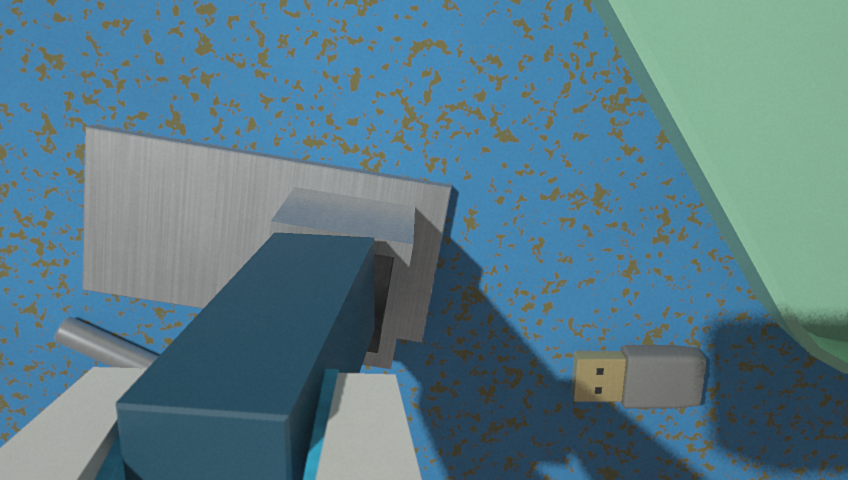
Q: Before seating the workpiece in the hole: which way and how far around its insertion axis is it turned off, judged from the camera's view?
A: counterclockwise 8.2°

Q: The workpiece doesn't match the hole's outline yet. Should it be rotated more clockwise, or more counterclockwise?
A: It should be rotated more clockwise.

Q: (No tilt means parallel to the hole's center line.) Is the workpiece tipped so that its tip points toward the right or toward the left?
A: Its tip points toward the right.

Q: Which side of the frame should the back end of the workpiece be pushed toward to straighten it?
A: Right

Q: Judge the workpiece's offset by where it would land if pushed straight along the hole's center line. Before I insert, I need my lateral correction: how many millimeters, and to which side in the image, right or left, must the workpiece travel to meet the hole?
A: 2.4 mm, right

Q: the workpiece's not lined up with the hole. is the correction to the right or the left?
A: to the right

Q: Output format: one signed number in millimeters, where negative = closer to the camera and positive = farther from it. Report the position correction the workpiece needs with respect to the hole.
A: 4.1

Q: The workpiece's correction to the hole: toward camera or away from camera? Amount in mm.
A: Away from camera, 4.1 mm.

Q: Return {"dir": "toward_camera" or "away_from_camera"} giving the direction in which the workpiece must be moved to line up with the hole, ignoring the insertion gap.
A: {"dir": "away_from_camera"}
